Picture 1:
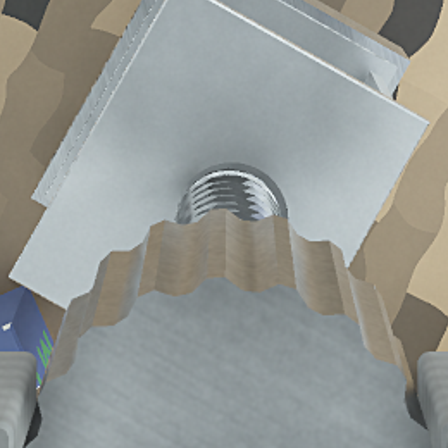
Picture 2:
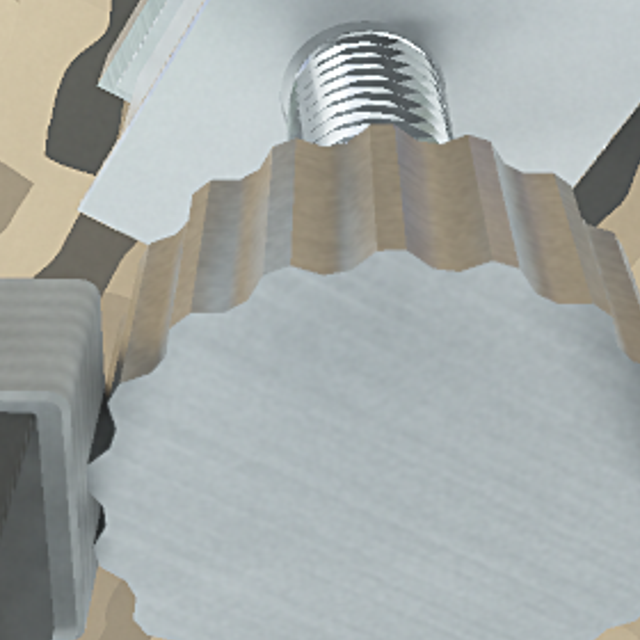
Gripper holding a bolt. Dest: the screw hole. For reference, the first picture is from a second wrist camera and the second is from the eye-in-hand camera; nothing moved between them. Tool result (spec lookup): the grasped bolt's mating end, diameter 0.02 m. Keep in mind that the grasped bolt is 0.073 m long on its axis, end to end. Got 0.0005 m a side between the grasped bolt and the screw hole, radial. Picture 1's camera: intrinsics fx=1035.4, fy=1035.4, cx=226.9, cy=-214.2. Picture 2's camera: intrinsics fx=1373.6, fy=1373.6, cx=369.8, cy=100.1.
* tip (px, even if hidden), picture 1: (229, 219)
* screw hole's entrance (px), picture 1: (231, 219)
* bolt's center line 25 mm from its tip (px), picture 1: (228, 284)
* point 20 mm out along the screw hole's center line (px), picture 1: (232, 269)
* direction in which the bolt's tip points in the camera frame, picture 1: [0.00, 0.00, 1.00]
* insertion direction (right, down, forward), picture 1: [0.00, 0.00, 1.00]
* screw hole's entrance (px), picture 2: (363, 97)
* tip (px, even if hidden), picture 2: (367, 97)
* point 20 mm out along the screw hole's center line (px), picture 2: (367, 175)
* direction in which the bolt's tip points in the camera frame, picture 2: [-0.03, -0.44, 0.90]
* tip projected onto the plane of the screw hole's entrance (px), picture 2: (367, 97)
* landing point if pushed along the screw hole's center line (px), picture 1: (229, 219)
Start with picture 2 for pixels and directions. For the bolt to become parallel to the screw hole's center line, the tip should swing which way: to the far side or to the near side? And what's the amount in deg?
0°
